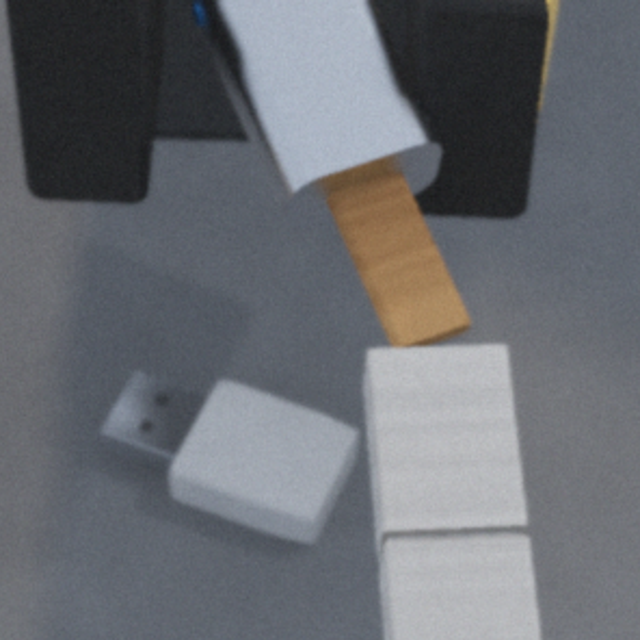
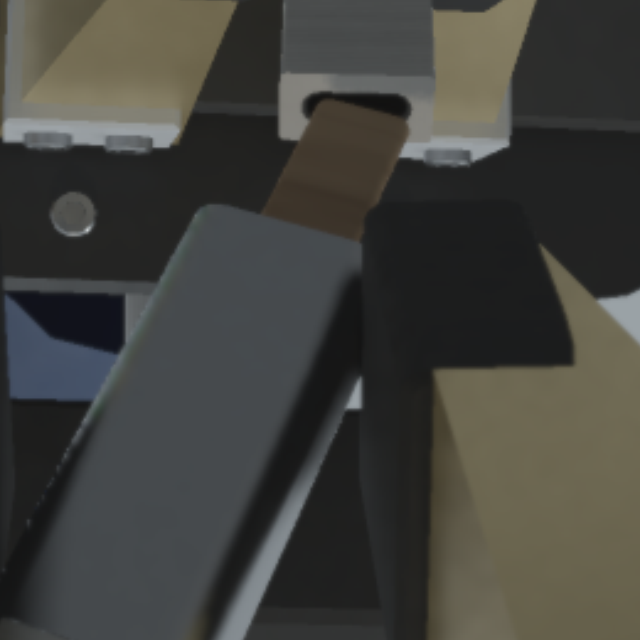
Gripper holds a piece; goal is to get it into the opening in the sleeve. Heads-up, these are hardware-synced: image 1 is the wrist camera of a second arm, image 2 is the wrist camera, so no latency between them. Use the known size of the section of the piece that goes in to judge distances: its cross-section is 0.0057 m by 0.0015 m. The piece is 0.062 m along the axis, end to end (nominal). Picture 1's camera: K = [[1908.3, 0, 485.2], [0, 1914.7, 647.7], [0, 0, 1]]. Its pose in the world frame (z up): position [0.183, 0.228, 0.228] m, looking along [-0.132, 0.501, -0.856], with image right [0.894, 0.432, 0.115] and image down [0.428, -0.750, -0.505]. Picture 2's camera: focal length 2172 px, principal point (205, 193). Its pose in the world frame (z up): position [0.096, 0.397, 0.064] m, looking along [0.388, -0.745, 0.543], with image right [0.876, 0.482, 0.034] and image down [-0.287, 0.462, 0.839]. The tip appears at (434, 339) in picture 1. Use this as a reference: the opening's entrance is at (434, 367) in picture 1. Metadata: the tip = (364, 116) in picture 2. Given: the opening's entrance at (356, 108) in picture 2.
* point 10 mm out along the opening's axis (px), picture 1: (421, 239)
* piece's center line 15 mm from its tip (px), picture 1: (347, 150)
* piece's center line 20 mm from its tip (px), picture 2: (235, 377)
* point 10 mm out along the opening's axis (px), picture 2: (356, 218)
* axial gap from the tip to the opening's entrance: 3.3 mm
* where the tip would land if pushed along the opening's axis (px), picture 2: (364, 81)
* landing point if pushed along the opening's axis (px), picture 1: (438, 383)
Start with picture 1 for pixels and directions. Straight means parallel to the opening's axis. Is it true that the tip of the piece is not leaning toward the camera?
Yes
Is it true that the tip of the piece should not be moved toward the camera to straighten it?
No
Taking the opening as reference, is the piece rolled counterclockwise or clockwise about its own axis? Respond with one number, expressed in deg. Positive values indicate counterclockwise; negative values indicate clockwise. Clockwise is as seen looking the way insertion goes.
0
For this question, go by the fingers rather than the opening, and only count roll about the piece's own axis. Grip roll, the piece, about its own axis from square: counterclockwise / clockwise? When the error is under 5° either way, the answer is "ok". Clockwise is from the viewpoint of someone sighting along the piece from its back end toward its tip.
ok
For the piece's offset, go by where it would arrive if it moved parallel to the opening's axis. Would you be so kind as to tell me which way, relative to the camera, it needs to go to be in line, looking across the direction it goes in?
Toward the camera
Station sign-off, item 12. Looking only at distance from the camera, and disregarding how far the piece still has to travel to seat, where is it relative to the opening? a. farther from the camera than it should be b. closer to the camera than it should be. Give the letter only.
a
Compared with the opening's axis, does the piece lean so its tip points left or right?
right
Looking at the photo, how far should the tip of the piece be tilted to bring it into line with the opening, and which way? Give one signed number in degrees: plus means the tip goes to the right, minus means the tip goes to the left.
-18°
